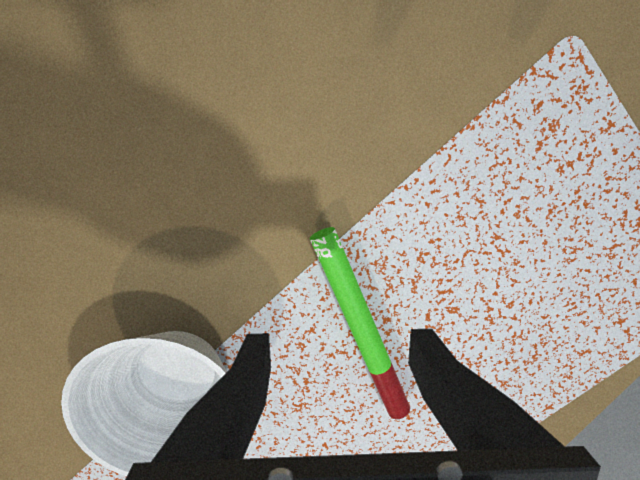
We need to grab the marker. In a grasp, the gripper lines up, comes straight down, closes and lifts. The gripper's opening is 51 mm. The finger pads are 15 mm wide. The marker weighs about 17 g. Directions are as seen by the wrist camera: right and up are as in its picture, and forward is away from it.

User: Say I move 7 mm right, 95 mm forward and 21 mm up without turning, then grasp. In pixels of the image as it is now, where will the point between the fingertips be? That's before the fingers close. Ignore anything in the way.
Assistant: (342, 271)

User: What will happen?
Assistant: It's held firmly, and lifts cleanly.

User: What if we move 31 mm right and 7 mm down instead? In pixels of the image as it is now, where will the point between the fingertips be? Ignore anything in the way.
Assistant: (425, 367)

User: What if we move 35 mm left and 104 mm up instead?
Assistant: (245, 65)

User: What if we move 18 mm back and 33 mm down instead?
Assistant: (343, 468)

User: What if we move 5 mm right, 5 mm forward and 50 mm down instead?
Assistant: (352, 477)
